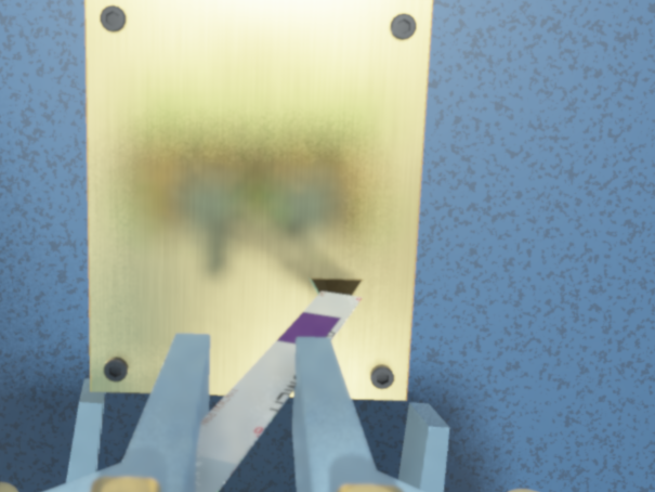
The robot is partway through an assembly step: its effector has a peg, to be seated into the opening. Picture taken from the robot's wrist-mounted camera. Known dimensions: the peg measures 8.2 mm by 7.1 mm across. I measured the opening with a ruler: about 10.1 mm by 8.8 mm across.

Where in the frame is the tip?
(341, 306)
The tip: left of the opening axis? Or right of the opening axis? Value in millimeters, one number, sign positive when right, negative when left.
0
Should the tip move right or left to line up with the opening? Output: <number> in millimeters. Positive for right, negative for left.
0
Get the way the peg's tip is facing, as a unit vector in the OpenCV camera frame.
[0.35, -0.18, 0.92]
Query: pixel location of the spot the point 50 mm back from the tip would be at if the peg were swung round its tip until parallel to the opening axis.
(376, 434)
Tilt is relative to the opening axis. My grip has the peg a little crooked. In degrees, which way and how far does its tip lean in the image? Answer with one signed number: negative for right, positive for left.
-19.3°
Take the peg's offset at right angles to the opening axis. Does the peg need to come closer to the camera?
Yes.
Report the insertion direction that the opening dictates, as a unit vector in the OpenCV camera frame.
[0.01, -0.19, 0.98]
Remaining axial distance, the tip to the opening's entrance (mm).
4 mm
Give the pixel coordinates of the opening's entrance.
(336, 294)
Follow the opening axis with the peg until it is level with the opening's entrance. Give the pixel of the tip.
(339, 298)
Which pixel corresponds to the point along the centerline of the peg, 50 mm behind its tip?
(248, 421)
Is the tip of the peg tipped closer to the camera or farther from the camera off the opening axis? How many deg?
farther, 5.8°
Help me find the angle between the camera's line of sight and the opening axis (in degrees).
19.7°
